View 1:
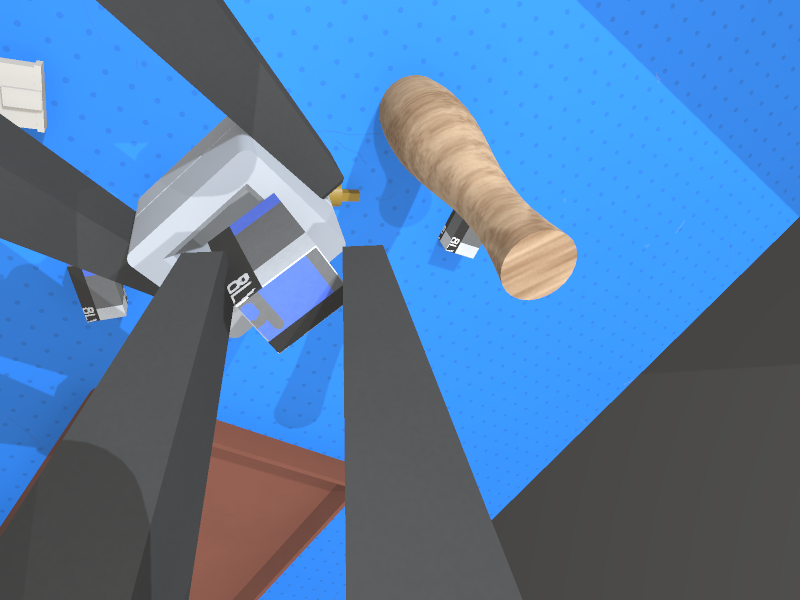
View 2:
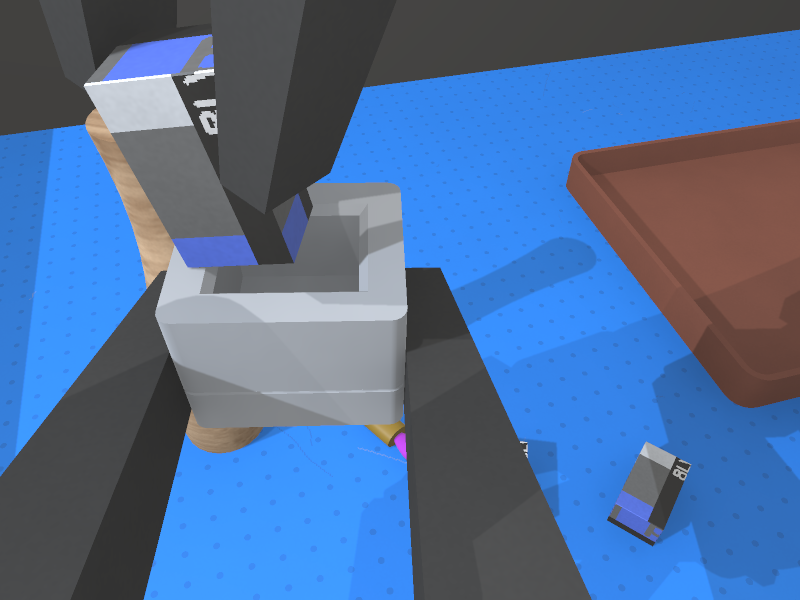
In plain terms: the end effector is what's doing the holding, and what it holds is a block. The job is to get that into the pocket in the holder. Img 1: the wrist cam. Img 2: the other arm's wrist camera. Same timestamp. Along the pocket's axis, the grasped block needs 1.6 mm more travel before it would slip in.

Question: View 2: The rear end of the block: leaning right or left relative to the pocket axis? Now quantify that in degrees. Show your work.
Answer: Tip at [252, 237]
20 mm back along its center line: [191, 102]
If it were straight, that would be at [225, 101]
The difference has a component of 34.6 px left
At about 9.35 px/mm, that's 34.6 / 9.35 = 3.7 mm
Its rear end leans asin(3.7 / 20) = 11° that way, so its tip points right
So: 11° left
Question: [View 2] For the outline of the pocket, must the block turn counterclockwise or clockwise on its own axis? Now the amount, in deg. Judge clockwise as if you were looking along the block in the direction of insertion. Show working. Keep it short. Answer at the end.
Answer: Across its tip, its midline runs from [202, 239] to [304, 234]
Matched to the pocket, that would run from [200, 245] to [305, 228]
So it's rolled about 9° clockwise
So: 9° counterclockwise
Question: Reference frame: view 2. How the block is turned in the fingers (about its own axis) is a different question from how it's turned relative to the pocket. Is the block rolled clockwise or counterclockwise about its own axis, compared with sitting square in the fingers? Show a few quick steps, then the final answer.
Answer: Across its tip, its midline runs from [202, 239] to [304, 234]
Square in the fingers, that would run from [217, 221] to [290, 254]
So it's rolled about 30° counterclockwise
So: counterclockwise
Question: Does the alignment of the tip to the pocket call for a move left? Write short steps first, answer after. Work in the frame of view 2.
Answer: Tip at [252, 237], pocket at [289, 245]
Gap along the axis ≈ 1.6 mm
Pushed straight in, it lands at [254, 246]
Its miss has a component of 35.1 px left
Scale that way ≈ 7.58 px/mm
Offset = 35.1 / 7.58 = 4.6 mm
So: no
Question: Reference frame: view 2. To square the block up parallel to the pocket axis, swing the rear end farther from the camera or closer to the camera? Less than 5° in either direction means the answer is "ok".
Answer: ok
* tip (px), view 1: [259, 239]
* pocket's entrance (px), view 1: [240, 252]
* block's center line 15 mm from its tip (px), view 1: [279, 272]
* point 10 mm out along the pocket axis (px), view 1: [242, 280]
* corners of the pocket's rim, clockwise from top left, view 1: [172, 258], [246, 192], [305, 245], [234, 305]
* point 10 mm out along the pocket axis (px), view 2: [281, 185]
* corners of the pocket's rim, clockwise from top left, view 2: [227, 210], [359, 208], [358, 284], [210, 286]
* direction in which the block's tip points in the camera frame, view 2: [0.18, 0.68, 0.72]
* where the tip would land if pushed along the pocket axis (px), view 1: [258, 235]
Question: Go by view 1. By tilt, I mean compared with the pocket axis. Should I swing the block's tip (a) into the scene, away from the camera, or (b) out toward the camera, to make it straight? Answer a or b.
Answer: b
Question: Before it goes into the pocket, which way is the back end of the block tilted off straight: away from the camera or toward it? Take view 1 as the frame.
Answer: The back end is tilted 6° toward the camera.
